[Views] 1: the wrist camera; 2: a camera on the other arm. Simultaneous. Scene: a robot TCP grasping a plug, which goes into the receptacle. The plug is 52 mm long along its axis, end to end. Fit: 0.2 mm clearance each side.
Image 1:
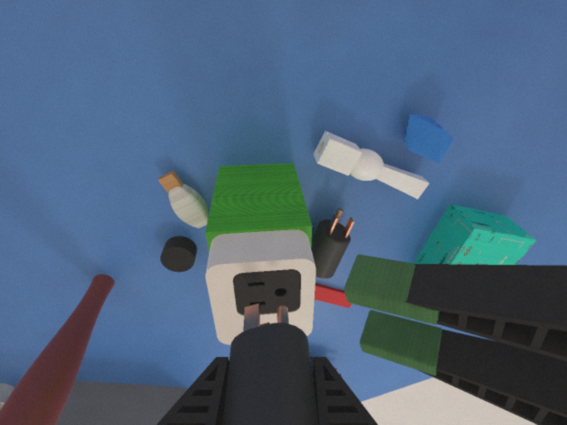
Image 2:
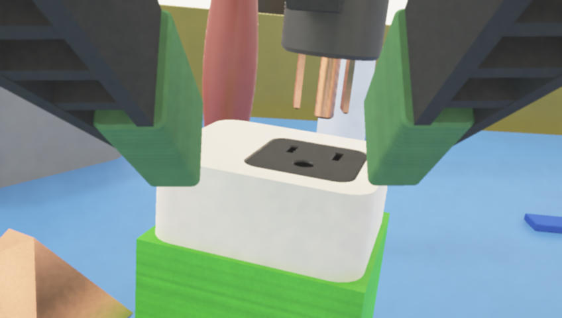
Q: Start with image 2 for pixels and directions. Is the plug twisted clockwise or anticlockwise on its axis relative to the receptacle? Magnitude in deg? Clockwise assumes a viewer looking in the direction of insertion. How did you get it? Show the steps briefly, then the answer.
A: Across its tip, its midline runs from (294, 110) to (349, 115)
Matched to the receptacle, that would run from (295, 108) to (349, 117)
So it's rolled about 18° anticlockwise
Answer: 18 degrees anticlockwise
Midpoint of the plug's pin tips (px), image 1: (269, 312)
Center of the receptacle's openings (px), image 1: (268, 293)
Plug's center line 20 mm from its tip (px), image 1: (269, 355)
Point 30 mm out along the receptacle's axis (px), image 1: (271, 352)
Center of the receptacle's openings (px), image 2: (309, 157)
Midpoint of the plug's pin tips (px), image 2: (321, 113)
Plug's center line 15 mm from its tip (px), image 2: (329, 53)
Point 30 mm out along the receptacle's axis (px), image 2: (322, 41)
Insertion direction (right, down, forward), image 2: [-0.09, 0.95, 0.30]
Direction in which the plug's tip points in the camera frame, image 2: [-0.10, 0.96, 0.26]
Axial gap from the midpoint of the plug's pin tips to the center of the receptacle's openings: 12.3 mm
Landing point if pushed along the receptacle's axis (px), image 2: (316, 158)
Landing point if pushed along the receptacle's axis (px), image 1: (267, 290)
